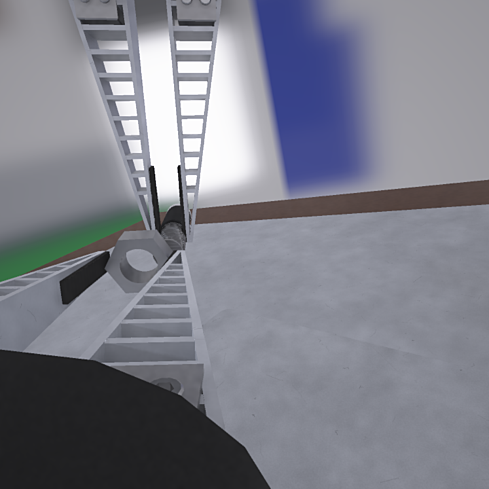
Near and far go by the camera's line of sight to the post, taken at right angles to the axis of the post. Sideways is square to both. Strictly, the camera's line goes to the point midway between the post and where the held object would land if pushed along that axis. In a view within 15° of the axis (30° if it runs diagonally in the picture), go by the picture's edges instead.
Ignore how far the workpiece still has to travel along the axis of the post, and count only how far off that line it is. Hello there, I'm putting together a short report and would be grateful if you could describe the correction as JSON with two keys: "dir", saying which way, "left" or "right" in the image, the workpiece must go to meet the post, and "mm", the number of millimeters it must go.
{"dir": "right", "mm": 11}
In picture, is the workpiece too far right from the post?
No
